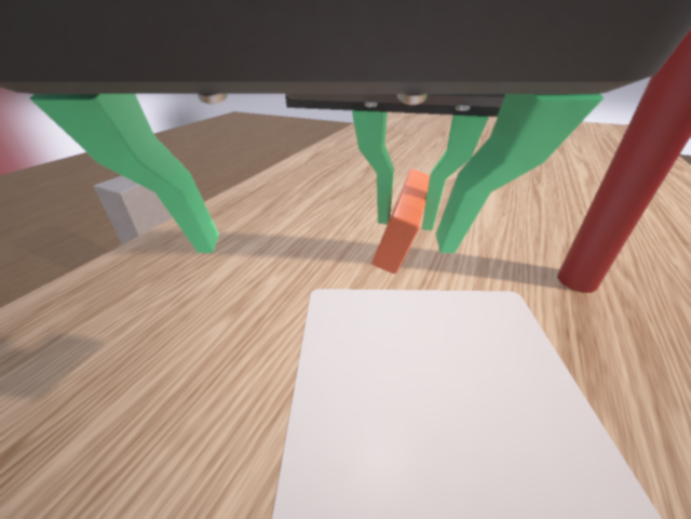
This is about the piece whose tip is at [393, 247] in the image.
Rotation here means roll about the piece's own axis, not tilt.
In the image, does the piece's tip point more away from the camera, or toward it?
Toward
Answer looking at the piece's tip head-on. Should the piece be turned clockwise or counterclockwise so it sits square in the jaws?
Counterclockwise
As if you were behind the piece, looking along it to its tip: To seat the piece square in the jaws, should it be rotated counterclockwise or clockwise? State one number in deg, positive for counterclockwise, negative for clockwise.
-16
